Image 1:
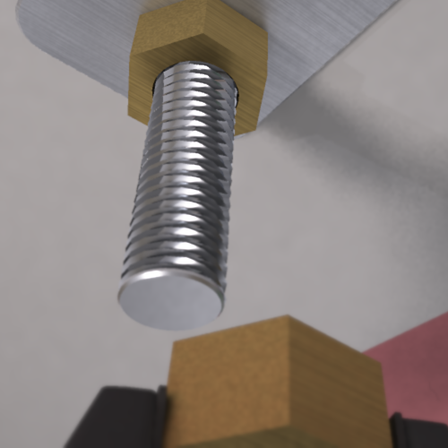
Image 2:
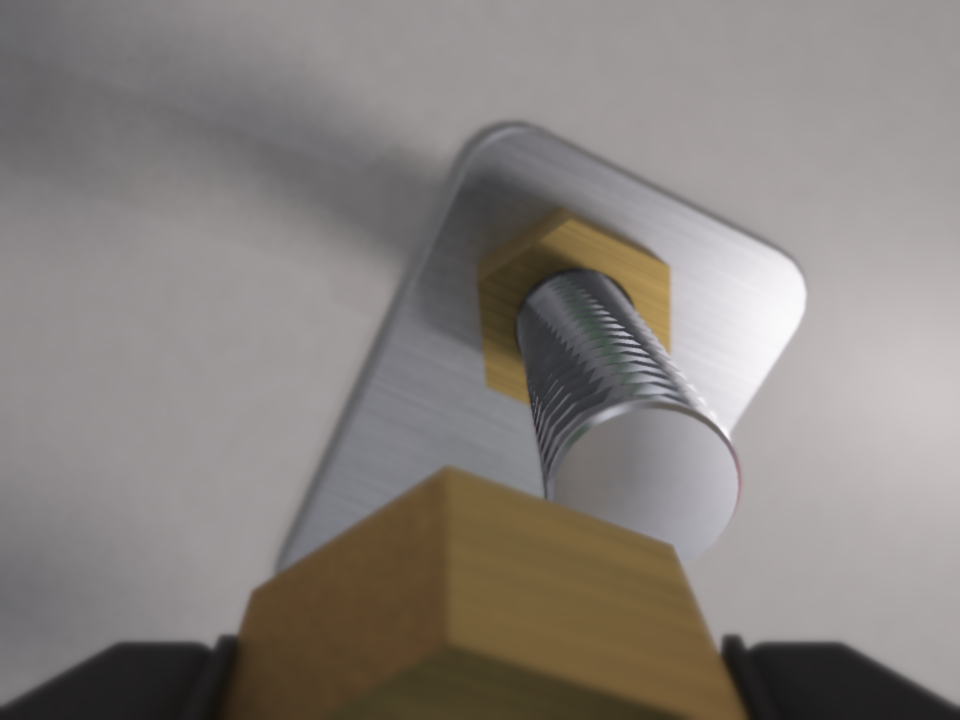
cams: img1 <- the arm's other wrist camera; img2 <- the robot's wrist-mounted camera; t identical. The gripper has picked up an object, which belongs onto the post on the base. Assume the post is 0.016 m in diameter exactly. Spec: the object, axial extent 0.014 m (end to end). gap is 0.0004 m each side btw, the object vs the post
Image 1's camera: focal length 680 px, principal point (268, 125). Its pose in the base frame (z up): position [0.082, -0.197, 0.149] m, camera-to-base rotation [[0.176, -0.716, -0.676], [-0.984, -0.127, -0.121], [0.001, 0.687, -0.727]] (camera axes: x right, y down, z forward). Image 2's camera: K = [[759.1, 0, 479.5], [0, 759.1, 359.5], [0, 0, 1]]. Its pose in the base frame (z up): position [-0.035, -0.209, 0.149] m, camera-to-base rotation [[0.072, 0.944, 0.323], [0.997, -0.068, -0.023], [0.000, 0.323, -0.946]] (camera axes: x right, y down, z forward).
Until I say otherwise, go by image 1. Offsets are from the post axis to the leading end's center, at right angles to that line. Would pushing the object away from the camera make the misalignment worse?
No
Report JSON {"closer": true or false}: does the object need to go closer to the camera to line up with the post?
{"closer": false}
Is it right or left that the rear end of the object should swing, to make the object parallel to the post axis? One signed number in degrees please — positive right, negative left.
1
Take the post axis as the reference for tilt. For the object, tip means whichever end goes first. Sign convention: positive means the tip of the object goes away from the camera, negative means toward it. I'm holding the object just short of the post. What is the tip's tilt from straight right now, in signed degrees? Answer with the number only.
6
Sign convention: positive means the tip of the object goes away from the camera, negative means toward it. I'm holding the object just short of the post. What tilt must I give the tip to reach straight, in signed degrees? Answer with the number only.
-6
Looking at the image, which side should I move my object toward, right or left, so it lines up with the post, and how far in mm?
Left, 14 mm
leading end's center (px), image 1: (269, 384)
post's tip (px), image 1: (170, 304)
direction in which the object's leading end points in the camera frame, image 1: [0.02, -0.60, 0.80]
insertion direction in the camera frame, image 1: [0.00, -0.69, 0.73]
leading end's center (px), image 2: (474, 654)
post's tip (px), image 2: (645, 494)
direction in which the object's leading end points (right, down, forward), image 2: [-0.04, -0.42, 0.91]
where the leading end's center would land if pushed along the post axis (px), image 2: (475, 547)
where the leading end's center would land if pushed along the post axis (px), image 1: (269, 299)
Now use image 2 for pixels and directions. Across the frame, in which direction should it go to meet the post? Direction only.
right
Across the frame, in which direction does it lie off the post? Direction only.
left
